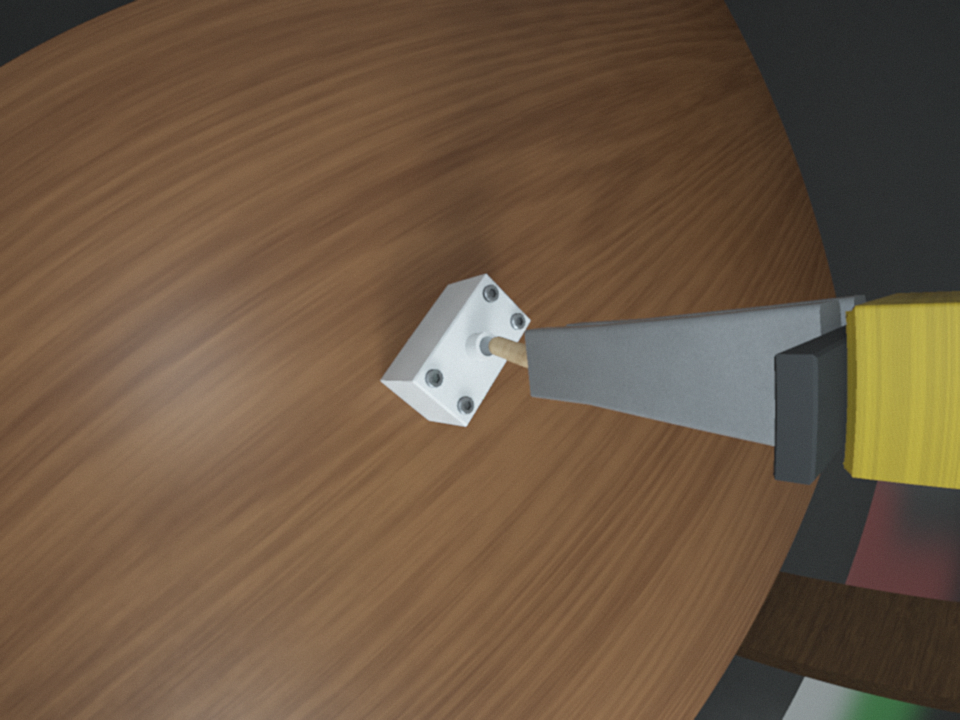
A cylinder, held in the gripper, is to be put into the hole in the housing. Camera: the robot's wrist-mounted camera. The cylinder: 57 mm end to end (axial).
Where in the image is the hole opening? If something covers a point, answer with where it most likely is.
(487, 346)
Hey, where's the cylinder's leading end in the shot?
(491, 343)
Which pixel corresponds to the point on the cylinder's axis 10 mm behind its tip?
(512, 351)
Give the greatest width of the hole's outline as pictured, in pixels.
21 px
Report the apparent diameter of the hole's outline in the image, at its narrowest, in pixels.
17 px
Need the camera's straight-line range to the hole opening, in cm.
17.3 cm
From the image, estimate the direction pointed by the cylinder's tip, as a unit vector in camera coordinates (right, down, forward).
[-0.71, -0.28, 0.65]
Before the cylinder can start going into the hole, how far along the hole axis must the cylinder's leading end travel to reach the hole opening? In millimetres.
0 mm
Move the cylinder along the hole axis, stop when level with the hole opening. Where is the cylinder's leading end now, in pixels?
(490, 343)
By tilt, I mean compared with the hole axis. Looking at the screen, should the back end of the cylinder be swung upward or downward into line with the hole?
upward
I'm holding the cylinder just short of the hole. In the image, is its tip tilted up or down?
Up
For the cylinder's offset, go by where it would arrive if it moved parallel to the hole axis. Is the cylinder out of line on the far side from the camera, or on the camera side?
On the far side from the camera, 1 mm.
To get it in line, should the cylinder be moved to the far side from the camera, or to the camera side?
To the camera side, 1 mm.
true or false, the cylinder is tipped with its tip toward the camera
true
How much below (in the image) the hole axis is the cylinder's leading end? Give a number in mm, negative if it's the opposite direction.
-1
